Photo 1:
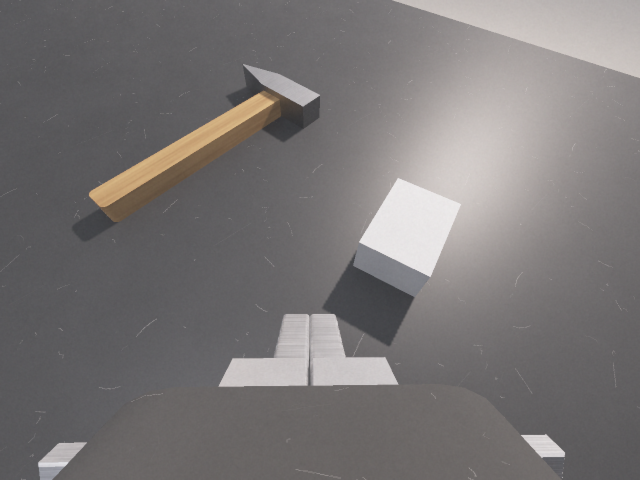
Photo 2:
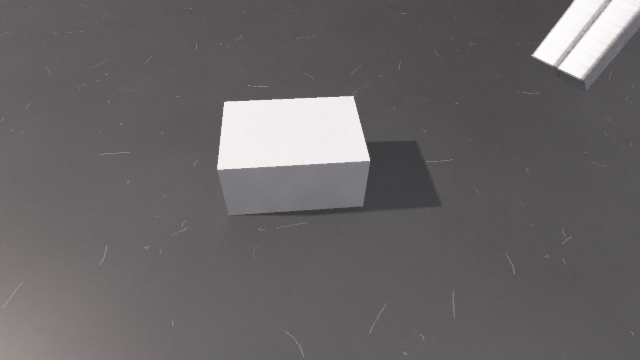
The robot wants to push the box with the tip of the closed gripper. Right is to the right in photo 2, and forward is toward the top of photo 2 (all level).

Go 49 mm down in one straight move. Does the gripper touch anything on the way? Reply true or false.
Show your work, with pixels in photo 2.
Path of the gripper's tip: [558, 73] to [514, 156]
Height above the table: 71 mm to 22 mm
Nothing is in the way.
Answer: false
